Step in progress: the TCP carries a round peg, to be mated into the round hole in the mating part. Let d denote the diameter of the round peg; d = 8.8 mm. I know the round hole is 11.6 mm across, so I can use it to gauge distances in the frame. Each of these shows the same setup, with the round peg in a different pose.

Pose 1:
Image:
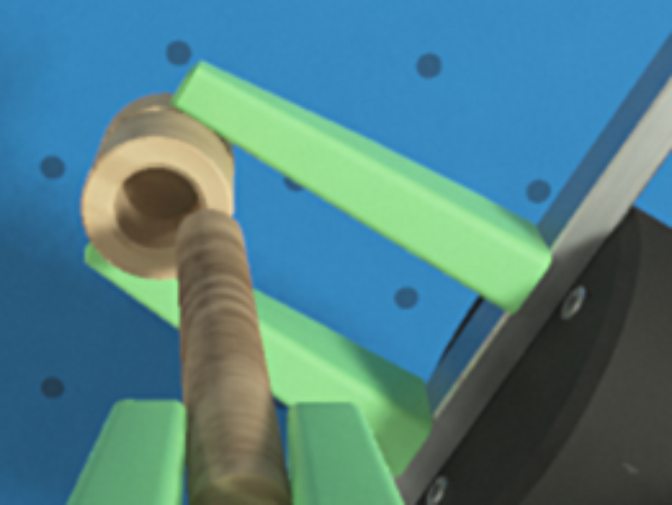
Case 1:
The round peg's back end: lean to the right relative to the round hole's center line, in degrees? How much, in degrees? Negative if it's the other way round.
+4
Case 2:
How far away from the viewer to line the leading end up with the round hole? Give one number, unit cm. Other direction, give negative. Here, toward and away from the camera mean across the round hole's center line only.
-0.1
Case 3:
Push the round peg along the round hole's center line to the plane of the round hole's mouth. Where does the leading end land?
[209, 226]
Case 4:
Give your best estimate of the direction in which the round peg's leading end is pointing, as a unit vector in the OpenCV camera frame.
[-0.07, -0.34, 0.94]
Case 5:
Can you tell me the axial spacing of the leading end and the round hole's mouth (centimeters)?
0.4 cm

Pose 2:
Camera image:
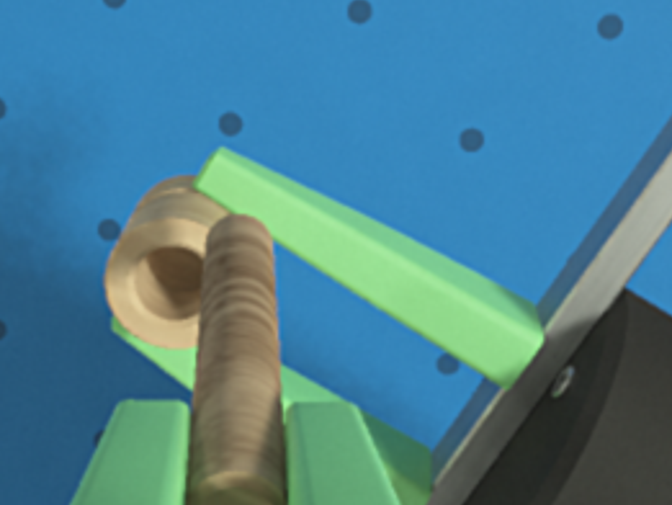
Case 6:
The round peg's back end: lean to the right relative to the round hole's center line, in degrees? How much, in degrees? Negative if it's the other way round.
+4
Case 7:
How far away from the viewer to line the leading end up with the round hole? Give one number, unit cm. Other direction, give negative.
+1.4
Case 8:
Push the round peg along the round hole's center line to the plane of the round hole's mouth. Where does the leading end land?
[246, 211]
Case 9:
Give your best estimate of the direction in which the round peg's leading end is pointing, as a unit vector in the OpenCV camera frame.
[0.00, -0.33, 0.94]
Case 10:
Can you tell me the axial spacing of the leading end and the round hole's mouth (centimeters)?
1.5 cm

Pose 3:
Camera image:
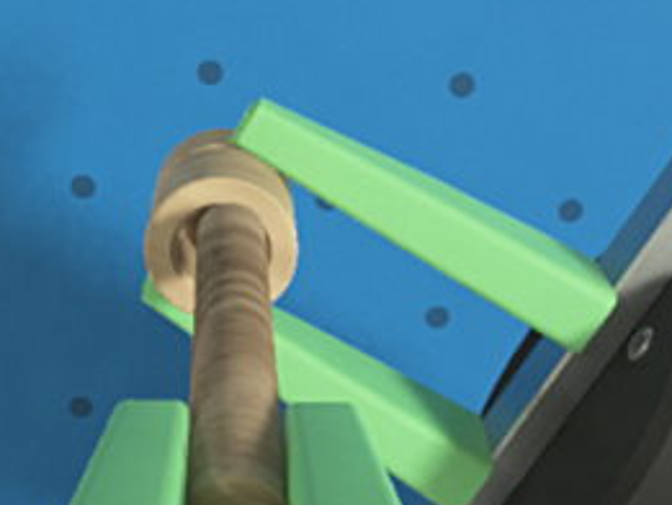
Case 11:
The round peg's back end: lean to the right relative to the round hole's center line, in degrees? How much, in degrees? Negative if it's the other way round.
+1
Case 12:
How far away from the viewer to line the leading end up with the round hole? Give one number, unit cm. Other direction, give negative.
+0.3
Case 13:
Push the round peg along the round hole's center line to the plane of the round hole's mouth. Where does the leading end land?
[231, 229]
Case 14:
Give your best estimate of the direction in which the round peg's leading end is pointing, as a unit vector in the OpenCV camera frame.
[-0.02, -0.36, 0.93]
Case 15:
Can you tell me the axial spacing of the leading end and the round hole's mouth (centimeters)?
0.1 cm
